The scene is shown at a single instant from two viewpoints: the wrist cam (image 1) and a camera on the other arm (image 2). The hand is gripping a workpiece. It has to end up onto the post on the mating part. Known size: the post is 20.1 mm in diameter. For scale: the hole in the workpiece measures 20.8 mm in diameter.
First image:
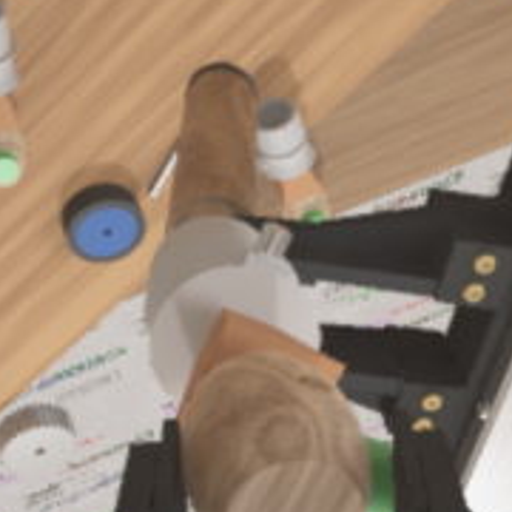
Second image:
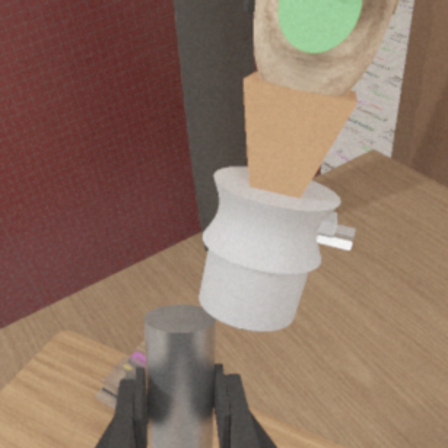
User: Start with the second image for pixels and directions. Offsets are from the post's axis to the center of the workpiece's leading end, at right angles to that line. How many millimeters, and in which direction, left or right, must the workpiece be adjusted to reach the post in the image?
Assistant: 18.3 mm, left
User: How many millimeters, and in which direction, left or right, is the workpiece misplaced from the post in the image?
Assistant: 18.3 mm, right
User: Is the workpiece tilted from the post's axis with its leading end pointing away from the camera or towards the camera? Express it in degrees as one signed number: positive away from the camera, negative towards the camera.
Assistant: 7
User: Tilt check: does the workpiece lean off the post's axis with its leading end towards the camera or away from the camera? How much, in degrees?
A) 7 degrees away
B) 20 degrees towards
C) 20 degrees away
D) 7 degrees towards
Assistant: A
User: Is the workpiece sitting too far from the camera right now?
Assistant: Yes
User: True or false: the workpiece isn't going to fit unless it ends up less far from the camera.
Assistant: True
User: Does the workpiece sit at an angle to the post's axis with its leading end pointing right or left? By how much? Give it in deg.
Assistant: 10 degrees left
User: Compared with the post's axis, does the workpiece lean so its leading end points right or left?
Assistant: left
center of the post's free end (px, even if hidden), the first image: (203, 342)
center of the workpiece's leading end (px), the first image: (213, 276)
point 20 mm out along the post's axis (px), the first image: (199, 396)
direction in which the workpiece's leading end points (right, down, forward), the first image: [-0.21, -0.45, 0.87]
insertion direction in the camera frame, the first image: [-0.05, -0.57, 0.82]
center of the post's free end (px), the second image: (180, 317)
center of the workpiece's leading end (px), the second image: (246, 305)
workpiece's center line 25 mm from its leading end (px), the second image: (268, 219)
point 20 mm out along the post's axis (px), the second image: (179, 247)
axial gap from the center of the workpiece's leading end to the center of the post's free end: 2.8 mm
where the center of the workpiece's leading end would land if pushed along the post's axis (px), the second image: (246, 315)
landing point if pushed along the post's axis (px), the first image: (213, 270)
